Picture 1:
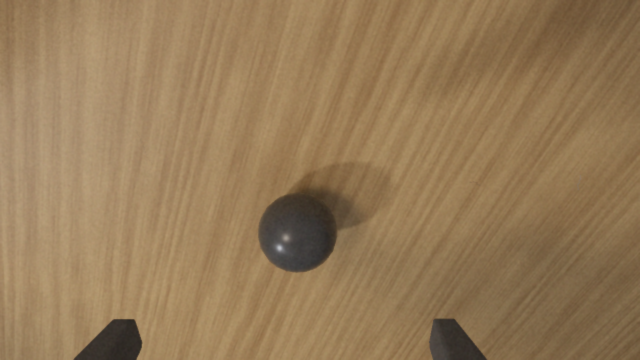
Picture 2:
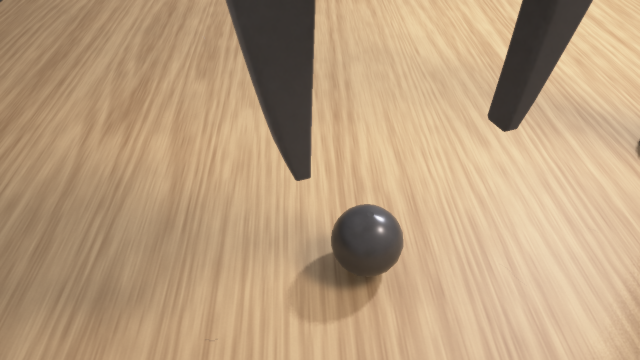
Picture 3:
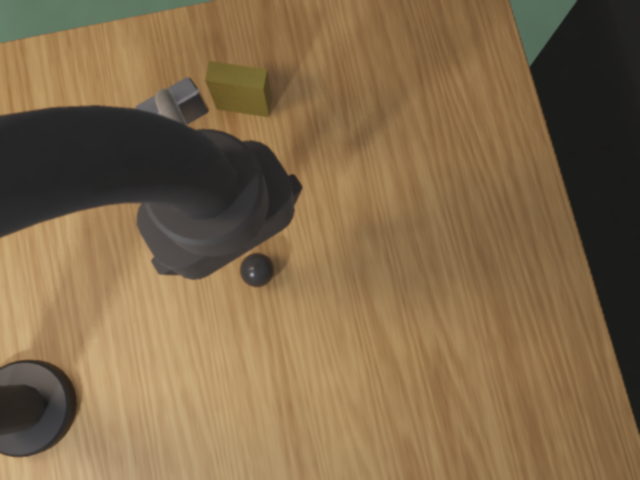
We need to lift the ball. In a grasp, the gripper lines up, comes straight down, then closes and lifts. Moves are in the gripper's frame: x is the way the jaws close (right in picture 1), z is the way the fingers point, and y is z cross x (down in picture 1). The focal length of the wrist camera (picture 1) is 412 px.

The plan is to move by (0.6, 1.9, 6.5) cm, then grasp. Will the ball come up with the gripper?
Yes

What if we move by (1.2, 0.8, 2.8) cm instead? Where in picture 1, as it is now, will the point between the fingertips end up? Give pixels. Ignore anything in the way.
(328, 278)

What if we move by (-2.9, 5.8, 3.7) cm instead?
(229, 353)

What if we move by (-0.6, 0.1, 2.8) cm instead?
(273, 265)

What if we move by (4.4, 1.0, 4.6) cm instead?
(410, 249)

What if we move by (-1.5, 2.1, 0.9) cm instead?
(243, 354)

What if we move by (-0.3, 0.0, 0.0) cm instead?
(274, 331)

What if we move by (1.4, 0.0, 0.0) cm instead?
(337, 331)
